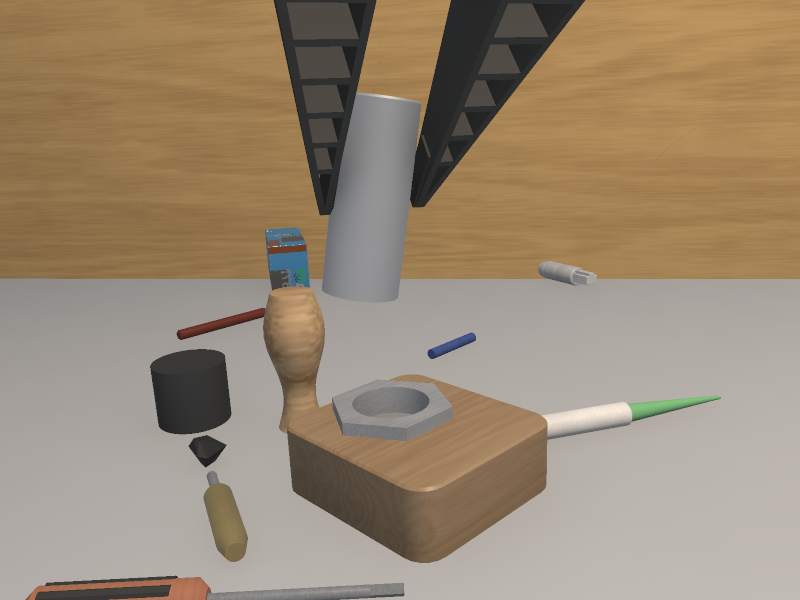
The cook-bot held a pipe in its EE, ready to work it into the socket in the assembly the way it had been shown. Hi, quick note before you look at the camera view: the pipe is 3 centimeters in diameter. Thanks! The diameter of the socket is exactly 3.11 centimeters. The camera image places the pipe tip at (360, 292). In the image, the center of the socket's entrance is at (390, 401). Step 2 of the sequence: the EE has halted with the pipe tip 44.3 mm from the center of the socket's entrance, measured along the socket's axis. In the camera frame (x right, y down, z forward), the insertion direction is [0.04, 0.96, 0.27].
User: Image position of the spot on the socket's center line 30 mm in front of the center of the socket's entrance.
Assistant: (387, 330)
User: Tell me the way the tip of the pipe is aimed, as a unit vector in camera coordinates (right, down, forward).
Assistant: [-0.12, 0.97, 0.22]
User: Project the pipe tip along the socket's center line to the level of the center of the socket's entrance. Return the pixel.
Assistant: (366, 397)
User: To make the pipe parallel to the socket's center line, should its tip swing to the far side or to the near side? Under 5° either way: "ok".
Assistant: ok
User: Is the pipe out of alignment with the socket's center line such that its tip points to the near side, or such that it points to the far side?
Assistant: Near side
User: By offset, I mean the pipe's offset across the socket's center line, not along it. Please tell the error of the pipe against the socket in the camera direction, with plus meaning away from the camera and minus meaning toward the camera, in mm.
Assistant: +6 mm
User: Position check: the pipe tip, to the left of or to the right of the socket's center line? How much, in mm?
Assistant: Left, 10 mm
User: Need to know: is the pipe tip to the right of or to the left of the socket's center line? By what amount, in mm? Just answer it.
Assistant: Left, 10 mm
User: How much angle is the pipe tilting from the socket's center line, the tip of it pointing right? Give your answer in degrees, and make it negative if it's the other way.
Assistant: -9.2
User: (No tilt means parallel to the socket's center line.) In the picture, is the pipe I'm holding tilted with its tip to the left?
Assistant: Yes
